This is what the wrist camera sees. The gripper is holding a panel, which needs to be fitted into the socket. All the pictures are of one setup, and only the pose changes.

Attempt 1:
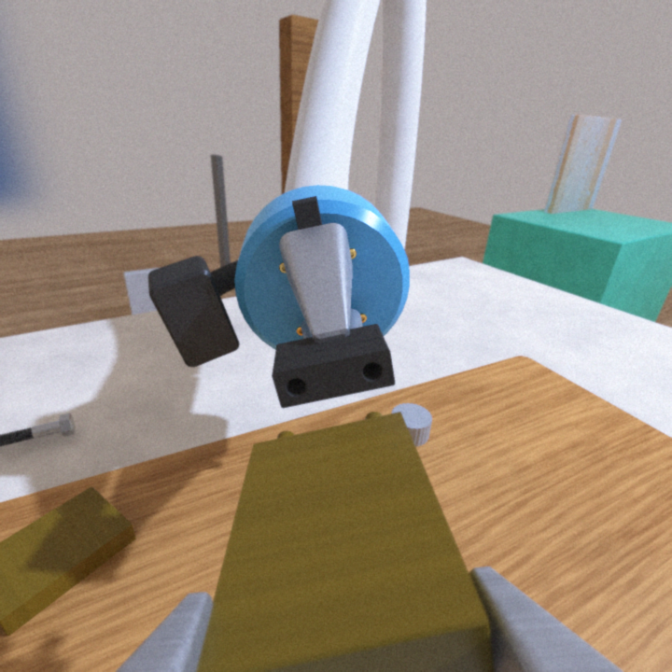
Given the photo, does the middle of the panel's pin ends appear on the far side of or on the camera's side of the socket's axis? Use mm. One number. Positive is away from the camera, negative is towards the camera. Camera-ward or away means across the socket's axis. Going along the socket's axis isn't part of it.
4.2

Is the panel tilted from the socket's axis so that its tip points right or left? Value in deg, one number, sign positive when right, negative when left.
1

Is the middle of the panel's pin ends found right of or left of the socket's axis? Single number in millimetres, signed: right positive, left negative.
-3.0

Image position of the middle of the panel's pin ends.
(330, 428)

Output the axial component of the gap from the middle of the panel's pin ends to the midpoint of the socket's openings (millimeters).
20.1 mm

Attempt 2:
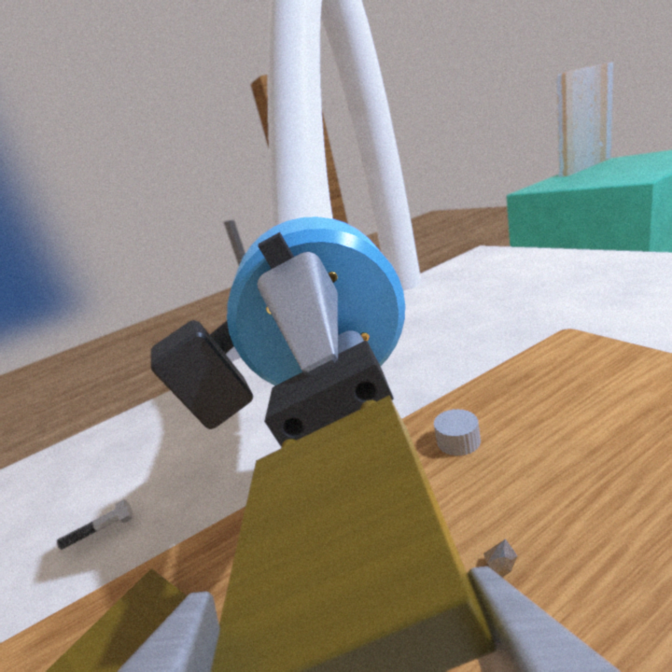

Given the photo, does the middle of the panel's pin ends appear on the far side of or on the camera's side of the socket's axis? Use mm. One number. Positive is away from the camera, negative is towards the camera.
-0.1

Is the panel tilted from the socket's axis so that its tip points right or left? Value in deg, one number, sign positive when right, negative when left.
0

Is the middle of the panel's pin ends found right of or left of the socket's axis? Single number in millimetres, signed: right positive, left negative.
-0.1

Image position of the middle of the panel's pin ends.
(330, 427)

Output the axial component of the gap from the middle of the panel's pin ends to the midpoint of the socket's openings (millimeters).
10.5 mm

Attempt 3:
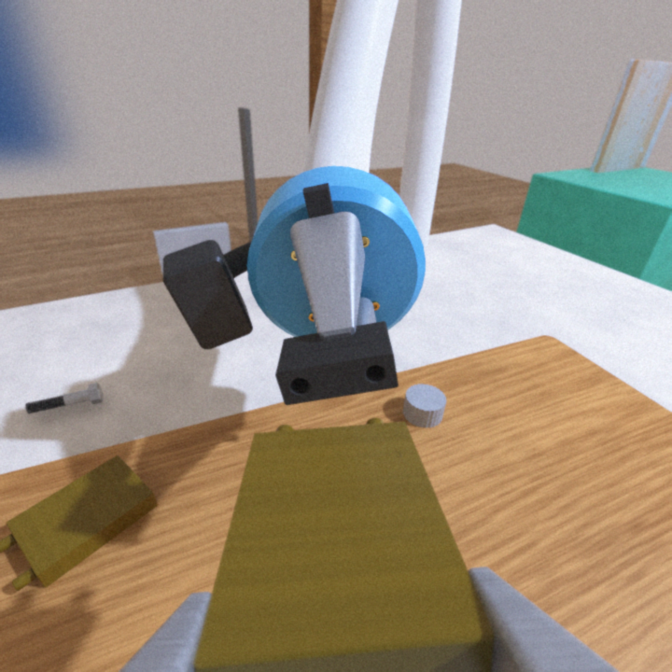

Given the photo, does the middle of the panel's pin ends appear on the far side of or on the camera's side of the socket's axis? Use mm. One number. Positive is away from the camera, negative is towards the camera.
1.8

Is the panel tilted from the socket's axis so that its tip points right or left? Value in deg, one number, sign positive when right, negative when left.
-3

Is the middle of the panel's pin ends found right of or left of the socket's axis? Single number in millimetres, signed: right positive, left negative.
-2.1

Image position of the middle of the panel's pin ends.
(330, 428)

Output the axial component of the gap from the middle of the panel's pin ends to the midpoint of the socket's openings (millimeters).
21.1 mm

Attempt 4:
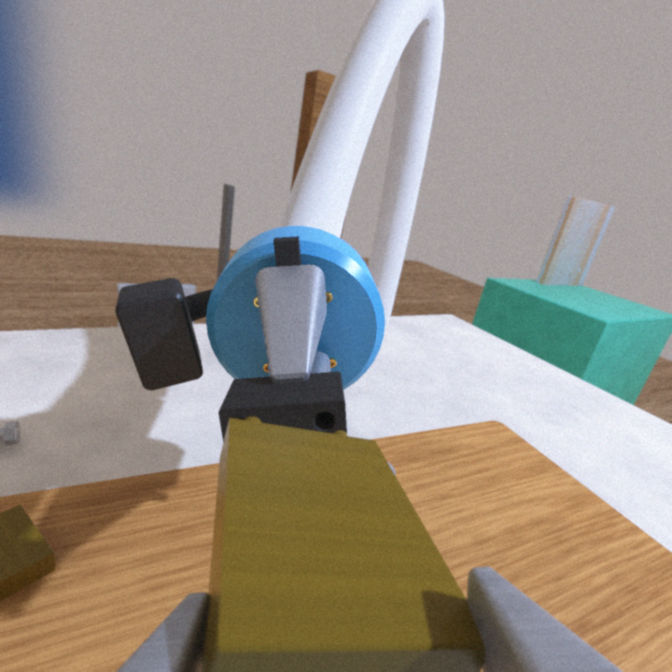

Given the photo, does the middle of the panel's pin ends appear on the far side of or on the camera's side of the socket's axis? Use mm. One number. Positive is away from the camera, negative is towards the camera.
-4.8

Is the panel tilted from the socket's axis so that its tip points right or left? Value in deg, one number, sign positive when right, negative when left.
-10

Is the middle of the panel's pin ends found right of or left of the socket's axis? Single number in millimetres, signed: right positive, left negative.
3.8

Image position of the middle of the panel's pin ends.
(296, 431)

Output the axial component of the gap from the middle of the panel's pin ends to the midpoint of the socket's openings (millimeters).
11.2 mm

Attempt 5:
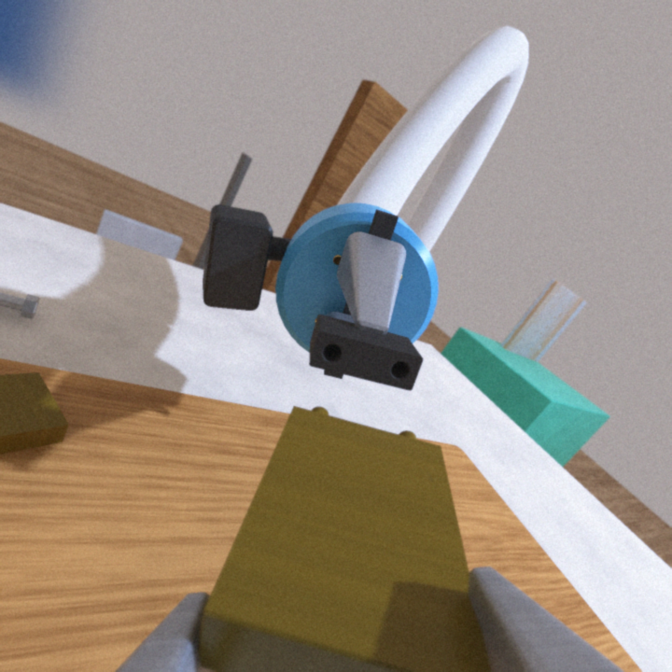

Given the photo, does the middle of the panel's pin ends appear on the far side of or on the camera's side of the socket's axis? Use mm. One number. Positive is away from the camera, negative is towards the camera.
5.1

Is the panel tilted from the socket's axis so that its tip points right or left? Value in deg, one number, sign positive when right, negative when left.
9

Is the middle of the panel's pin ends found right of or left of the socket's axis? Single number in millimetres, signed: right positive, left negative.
-6.4

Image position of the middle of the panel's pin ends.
(363, 425)

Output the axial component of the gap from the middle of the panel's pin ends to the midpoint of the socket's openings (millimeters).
32.0 mm

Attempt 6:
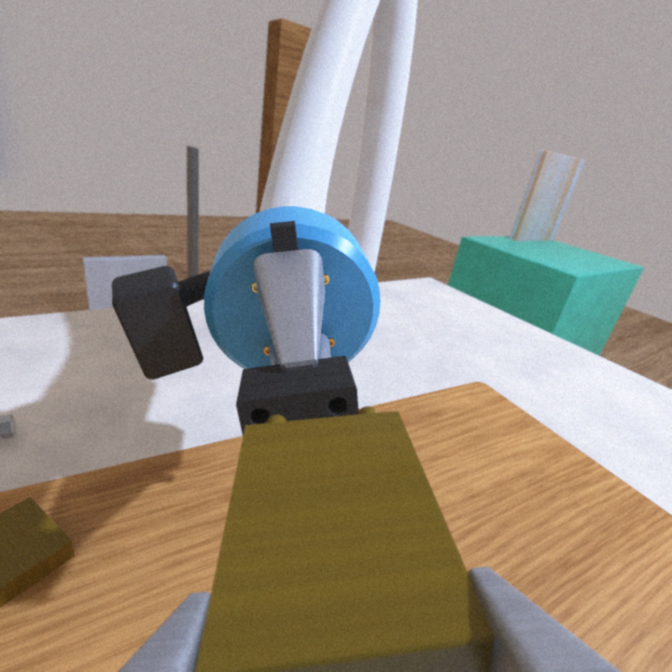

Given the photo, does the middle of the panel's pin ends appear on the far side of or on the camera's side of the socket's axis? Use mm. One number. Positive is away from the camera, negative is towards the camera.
-8.1

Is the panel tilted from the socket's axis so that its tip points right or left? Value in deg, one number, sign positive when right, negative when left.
2

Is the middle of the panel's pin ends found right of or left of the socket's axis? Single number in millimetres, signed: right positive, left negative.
6.5

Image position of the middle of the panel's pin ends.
(322, 417)

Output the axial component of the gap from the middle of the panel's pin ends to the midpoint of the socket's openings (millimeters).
16.7 mm

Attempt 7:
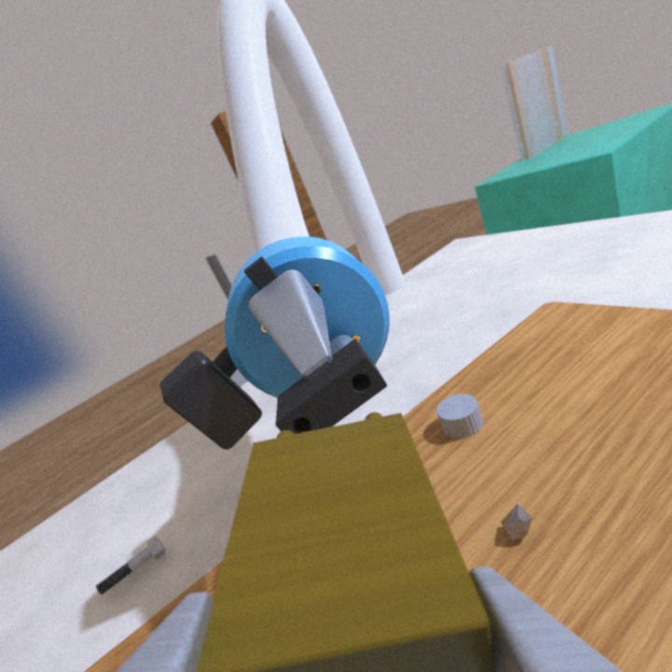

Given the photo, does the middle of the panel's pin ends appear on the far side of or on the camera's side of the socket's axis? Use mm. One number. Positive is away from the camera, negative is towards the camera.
-3.9

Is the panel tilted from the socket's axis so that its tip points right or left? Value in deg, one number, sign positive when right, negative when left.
4

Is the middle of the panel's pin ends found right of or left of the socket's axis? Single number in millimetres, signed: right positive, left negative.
-1.9

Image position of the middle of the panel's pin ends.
(330, 428)

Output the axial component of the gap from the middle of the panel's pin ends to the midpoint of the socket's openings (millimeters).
23.0 mm

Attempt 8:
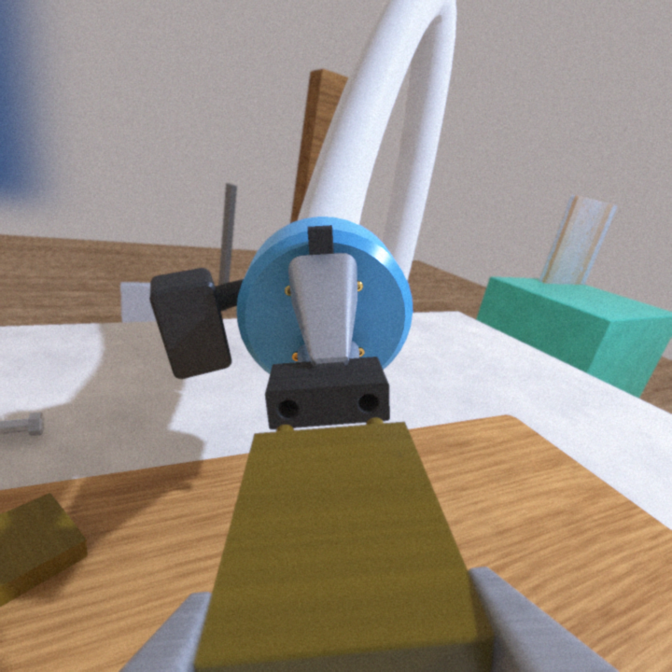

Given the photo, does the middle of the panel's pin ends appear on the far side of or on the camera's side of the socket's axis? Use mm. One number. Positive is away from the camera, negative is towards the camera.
0.0

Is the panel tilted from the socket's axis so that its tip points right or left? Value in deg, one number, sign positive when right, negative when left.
0

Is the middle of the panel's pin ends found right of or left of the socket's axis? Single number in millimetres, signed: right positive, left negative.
0.0

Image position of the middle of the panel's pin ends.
(330, 428)

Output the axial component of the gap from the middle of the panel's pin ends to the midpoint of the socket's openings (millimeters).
13.2 mm
